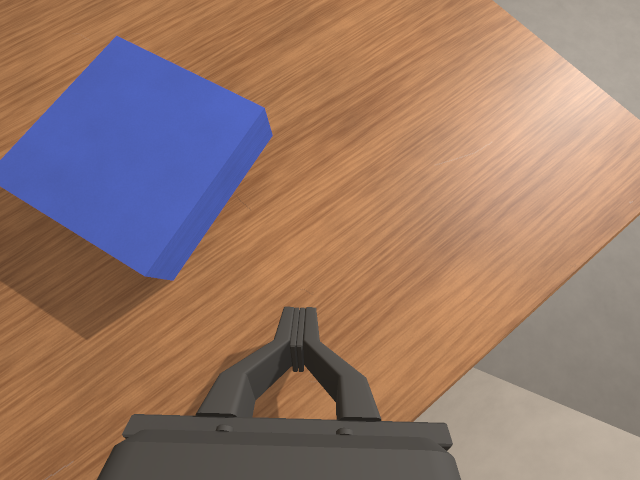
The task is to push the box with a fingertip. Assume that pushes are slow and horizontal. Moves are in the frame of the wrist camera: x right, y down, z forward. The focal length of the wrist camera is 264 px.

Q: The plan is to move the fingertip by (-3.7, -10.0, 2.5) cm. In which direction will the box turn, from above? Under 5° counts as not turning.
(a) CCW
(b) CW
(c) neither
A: a

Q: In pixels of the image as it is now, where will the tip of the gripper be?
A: (237, 128)

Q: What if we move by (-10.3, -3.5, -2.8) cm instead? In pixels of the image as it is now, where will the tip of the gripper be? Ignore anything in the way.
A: (9, 249)

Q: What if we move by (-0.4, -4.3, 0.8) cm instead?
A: (294, 230)
